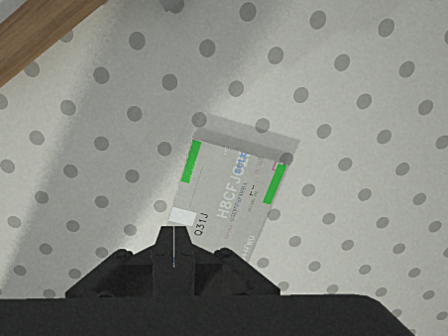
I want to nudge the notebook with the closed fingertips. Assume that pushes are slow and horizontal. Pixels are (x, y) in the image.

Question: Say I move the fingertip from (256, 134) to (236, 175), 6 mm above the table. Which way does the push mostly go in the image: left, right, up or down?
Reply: down

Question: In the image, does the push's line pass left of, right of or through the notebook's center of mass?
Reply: Through it

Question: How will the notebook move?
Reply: It slides along with almost no turn.
